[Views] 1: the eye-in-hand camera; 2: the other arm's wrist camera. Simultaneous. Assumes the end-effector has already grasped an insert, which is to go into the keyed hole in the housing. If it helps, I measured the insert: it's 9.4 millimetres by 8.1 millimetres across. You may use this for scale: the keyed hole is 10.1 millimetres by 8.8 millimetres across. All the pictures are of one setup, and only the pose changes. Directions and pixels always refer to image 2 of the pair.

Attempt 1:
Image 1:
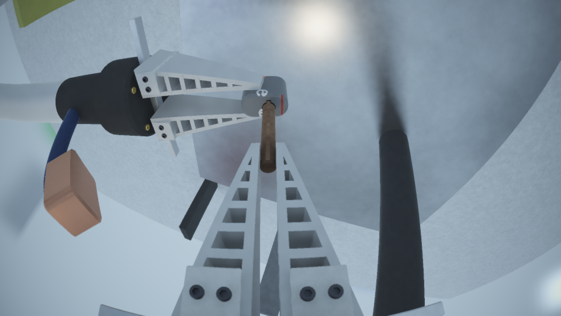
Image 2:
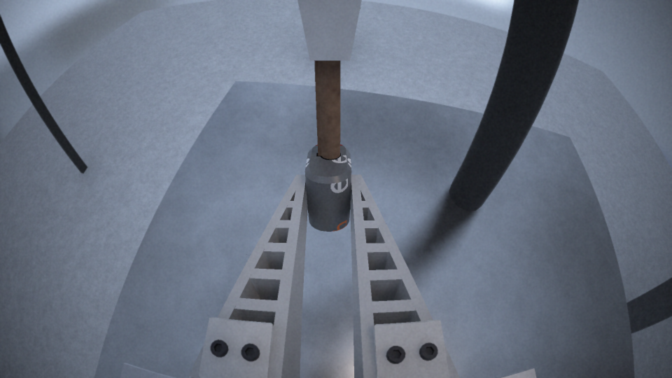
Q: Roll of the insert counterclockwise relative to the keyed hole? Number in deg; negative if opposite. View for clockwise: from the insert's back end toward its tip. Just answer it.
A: 0
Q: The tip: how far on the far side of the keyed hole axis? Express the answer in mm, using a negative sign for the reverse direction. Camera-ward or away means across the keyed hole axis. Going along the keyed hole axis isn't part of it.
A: -0.1
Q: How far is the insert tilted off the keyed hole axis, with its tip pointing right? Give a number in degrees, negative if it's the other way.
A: 0
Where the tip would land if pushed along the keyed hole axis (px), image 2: (330, 154)
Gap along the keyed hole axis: 0.2 mm

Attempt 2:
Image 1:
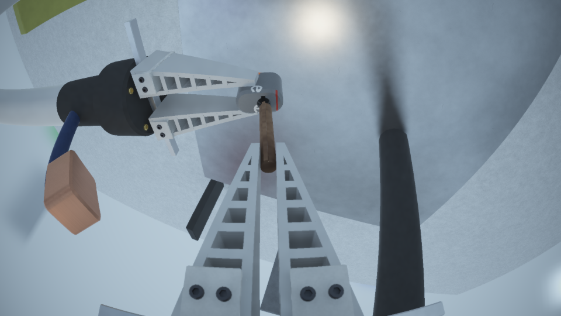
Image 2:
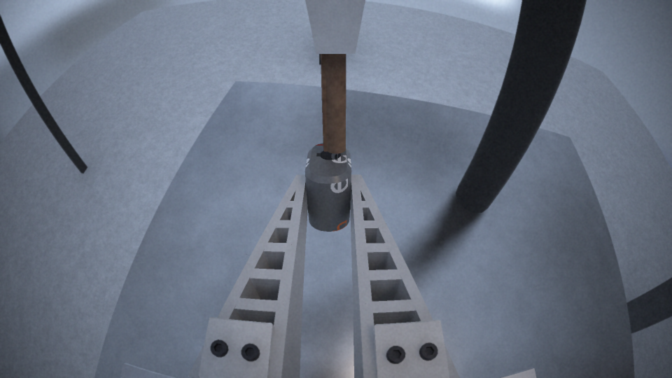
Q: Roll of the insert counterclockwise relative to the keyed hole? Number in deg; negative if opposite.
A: 11
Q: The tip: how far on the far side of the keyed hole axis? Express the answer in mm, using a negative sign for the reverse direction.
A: 0.9
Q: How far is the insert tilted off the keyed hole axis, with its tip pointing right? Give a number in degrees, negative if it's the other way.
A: 0
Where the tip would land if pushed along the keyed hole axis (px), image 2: (336, 153)
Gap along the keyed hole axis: 2.0 mm

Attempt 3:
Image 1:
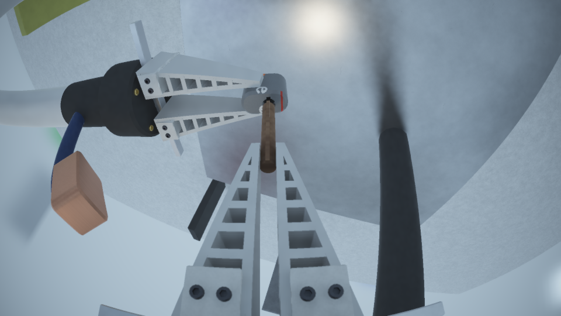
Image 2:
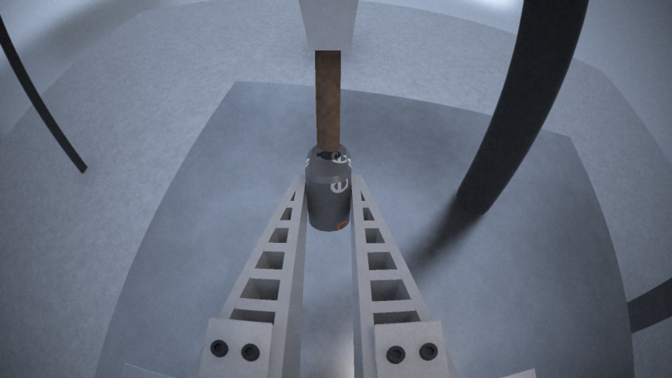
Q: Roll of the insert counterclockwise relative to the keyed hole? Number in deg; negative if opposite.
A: 0
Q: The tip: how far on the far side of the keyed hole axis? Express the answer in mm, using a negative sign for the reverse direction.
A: -0.1
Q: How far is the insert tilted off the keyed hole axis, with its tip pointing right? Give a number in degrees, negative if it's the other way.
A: 0
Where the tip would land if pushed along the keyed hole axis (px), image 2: (330, 154)
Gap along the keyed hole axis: 3.7 mm

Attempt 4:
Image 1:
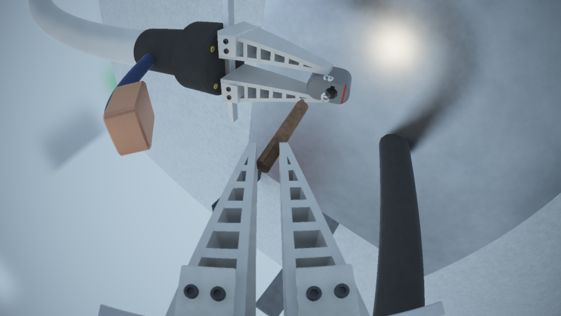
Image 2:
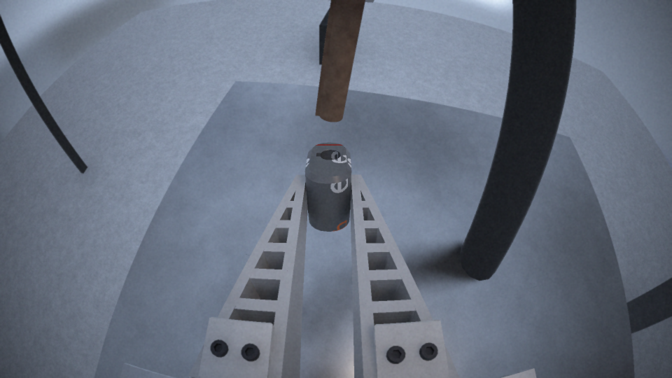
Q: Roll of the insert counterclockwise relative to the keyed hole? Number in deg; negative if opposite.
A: 1
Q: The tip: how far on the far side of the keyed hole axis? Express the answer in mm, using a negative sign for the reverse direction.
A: -15.5
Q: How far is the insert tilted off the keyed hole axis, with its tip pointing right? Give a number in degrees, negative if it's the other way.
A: -8
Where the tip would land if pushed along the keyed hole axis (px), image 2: (331, 174)
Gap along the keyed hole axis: 24.2 mm
